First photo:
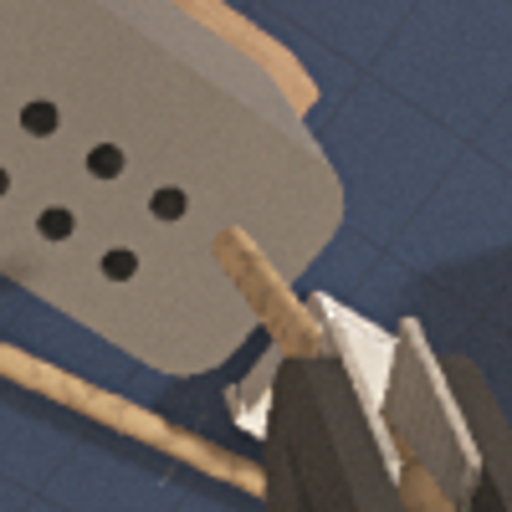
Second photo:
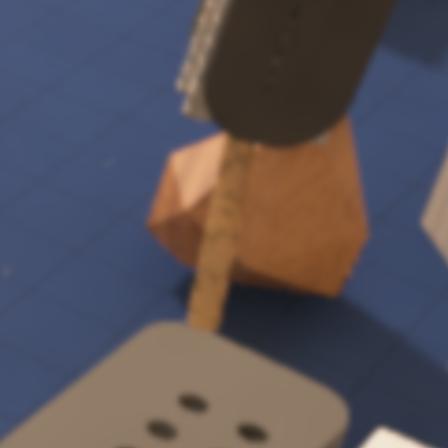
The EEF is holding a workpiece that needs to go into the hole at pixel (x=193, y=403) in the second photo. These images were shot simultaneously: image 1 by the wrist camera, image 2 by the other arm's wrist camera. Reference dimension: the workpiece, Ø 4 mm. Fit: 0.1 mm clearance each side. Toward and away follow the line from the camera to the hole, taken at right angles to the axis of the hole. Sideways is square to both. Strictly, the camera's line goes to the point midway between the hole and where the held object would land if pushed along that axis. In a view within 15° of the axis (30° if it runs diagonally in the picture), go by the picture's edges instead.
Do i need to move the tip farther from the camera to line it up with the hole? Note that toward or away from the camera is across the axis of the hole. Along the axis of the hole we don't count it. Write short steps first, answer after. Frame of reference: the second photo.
The second photo: tip at [202, 324], hole at [193, 403]
The first photo: tip at [230, 245], hole at [168, 204]
Let g be the gap along the axis, d the offset away from the second photo's camera, and s the offset to the right in the second photo
s ≈ -1.5 mm
In the second photo it looks 11.1 mm out along the axis: 0.82 g + 0.58 d = 11.1
In the first photo it looks 4.1 mm across the axis (right is positive): 0.75 d - 0.66 s = 4.1
Solving: g = 10.6 mm, d = 4.1 mm
Answer: no
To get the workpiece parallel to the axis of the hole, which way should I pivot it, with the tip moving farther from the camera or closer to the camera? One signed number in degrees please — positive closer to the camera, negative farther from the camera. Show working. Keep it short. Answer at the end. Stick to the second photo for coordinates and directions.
Tip at [202, 324]
20 mm back along its center line: [228, 197]
If it were straight, that would be at [235, 205]
The difference has a component of 6.7 px farther from the camera
At about 3.61 px/mm, that's 6.7 / 3.61 = 1.9 mm
Its back end leans asin(1.9 / 20) = 5° that way, so its tip points closer to the camera
Answer: -5
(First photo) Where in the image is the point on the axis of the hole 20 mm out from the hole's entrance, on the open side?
[206, 291]
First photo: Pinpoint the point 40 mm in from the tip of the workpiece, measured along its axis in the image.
[375, 441]
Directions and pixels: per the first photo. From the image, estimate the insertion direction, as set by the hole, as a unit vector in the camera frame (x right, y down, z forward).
[0.00, -0.49, 0.87]
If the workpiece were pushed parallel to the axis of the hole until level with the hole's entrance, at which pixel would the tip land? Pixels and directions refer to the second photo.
[186, 383]
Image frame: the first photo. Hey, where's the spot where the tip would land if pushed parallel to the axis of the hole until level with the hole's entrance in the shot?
[209, 201]
